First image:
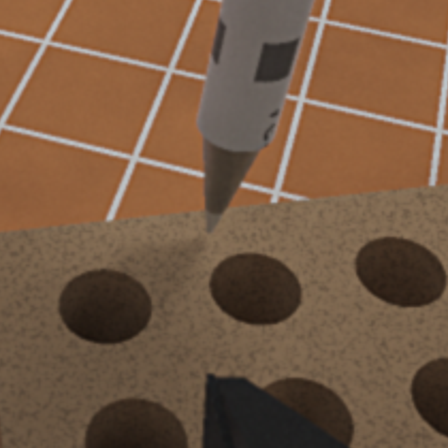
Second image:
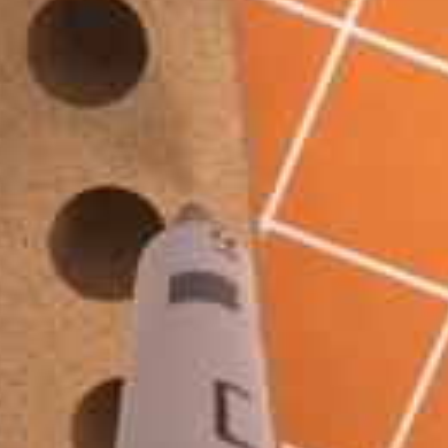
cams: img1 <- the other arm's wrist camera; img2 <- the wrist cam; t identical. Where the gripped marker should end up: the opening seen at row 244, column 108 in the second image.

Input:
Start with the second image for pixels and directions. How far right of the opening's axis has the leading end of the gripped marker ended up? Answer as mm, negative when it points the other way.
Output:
11.3
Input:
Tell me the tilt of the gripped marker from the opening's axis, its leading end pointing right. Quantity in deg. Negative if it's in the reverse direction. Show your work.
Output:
Leading end at (194, 200)
50 mm back along its center line: (194, 341)
If it were straight, that would be at (166, 319)
The difference has a component of 34.4 px right
At about 8.06 px/mm, that's 34.4 / 8.06 = 4.3 mm
Its back end leans asin(4.3 / 50) = 5° that way, so its leading end points left
Final answer: -5
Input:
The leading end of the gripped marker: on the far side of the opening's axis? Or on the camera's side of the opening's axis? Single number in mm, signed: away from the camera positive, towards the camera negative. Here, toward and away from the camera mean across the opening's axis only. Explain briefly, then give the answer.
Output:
The second image: leading end at (194, 200), opening at (108, 244)
The first image: leading end at (209, 231), opening at (255, 288)
Let g be the gap along the axis, d the offset away from the second image's camera, and s the offset to the right in the second image
s ≈ 11.3 mm
In the second image it looks -11.7 mm out along the axis: 0.35 g + 0.93 d - 0.08 s = -11.7
In the first image it looks 9.8 mm out along the axis: 0.63 g + 0.05 d + 0.77 s = 9.8
Solving: g = 2.7 mm, d = -12.6 mm
Final answer: -12.6
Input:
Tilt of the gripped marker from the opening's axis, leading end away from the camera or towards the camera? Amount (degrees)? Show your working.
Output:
If it were straight, the gripped marker would be seen about 17° from end-on
It's seen about 20° from end-on
Its back end leans 20 - 17 = 3° away from the camera, so its leading end points towards the camera
Final answer: 3° towards
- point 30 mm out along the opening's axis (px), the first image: (280, 195)
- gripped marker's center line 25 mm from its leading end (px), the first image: (230, 146)
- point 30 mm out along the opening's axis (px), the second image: (78, 313)
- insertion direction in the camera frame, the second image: [-0.01, -0.11, 0.99]
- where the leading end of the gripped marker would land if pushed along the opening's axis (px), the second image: (195, 196)
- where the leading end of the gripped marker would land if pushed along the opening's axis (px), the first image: (207, 239)
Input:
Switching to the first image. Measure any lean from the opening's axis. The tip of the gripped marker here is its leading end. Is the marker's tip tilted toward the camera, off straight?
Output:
Yes.
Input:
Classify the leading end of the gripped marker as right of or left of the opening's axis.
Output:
left
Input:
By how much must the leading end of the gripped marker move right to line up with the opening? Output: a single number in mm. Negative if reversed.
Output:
12.8
